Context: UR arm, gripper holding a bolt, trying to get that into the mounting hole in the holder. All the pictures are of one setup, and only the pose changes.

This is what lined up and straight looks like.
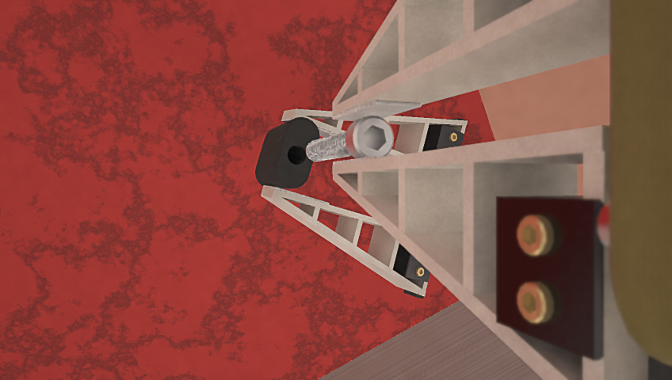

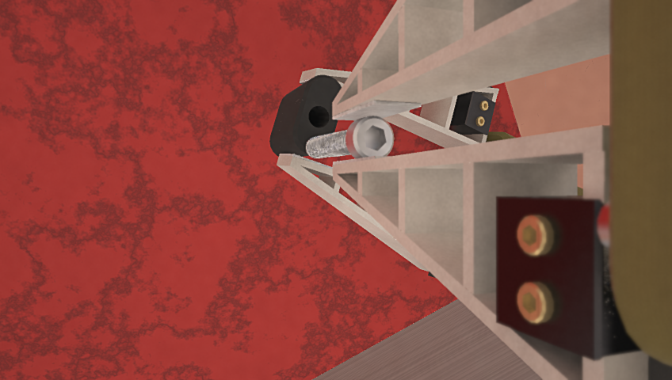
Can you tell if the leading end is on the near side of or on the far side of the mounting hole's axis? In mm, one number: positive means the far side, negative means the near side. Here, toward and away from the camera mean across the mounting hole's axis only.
-5
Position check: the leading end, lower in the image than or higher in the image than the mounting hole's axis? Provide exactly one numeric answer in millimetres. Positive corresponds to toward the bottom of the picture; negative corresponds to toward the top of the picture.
11
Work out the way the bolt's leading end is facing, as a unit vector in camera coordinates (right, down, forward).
[-0.35, -0.03, 0.94]

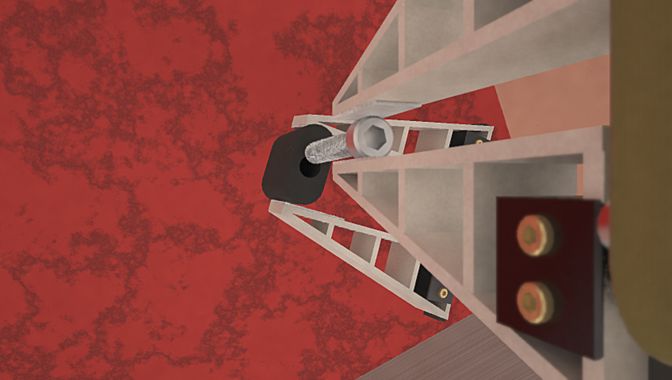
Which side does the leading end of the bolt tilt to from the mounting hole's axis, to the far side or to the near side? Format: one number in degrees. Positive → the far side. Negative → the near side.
-1
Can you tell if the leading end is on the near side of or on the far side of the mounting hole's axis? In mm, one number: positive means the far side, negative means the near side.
3
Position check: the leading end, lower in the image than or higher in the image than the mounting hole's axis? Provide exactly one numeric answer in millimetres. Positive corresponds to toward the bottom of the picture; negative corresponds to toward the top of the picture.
-5
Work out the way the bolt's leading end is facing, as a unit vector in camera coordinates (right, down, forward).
[-0.35, 0.01, 0.94]

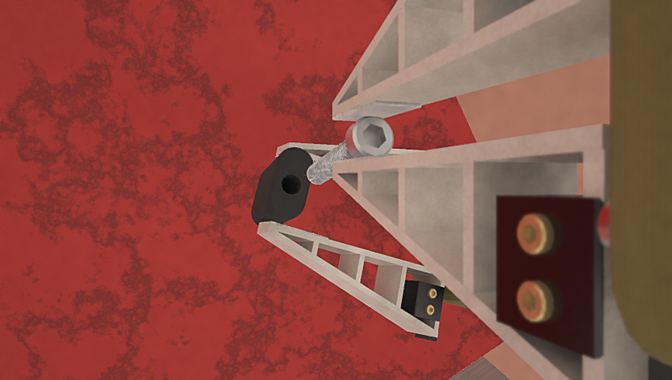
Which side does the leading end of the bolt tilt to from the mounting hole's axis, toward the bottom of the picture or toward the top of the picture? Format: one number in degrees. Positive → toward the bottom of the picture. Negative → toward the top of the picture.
0
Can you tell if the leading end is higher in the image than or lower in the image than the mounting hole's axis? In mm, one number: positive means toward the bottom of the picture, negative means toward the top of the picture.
0
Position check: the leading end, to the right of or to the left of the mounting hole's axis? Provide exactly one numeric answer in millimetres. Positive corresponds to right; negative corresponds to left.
4
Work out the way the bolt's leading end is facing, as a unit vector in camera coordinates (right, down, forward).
[-0.34, 0.17, 0.93]

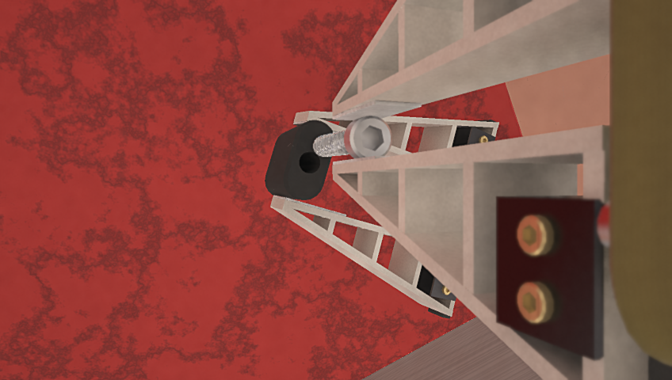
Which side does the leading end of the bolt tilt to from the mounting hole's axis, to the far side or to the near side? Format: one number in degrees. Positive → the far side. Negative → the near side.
2
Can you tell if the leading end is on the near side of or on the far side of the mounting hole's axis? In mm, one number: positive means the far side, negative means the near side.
6
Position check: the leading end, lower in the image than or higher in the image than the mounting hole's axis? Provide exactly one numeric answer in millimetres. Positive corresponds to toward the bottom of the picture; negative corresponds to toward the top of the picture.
-5
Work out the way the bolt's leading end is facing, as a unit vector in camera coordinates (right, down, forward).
[-0.28, -0.04, 0.96]

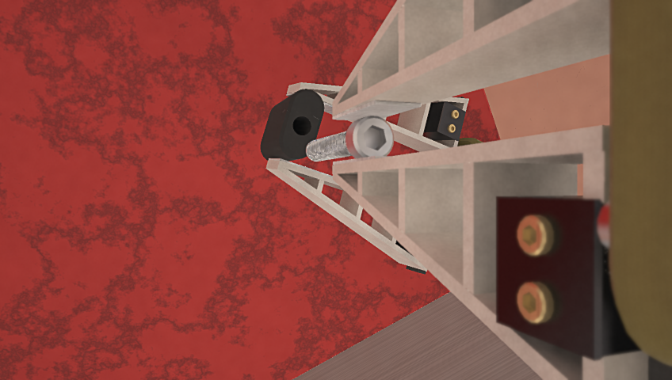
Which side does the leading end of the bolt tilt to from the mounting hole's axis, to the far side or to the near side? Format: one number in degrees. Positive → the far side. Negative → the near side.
0
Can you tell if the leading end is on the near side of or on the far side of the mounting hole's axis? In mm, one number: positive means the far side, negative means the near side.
-7
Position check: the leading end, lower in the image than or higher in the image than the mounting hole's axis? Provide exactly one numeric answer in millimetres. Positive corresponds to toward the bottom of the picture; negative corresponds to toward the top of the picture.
11
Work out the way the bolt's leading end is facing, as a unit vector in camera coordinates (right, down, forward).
[-0.35, -0.01, 0.94]

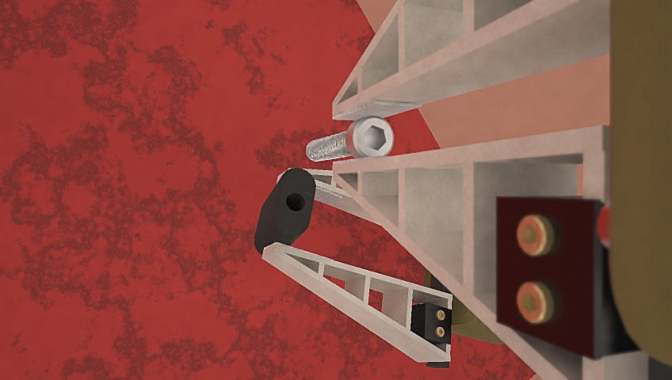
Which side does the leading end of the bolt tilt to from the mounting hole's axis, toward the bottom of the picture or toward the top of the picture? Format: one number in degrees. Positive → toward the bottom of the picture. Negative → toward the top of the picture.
-21
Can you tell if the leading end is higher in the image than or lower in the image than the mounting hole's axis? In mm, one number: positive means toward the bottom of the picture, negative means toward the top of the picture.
-9
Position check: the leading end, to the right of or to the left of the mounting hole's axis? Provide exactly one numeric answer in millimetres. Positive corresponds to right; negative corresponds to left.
-1
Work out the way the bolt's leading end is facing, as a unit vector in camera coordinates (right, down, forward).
[-0.35, -0.01, 0.94]

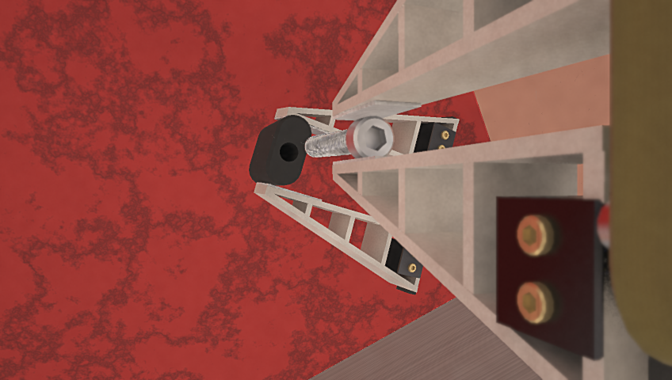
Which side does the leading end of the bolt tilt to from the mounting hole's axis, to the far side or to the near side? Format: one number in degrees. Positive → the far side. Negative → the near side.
0
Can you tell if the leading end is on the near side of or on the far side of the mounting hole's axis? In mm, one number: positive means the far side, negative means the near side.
2
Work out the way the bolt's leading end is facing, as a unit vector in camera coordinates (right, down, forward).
[-0.36, -0.04, 0.93]
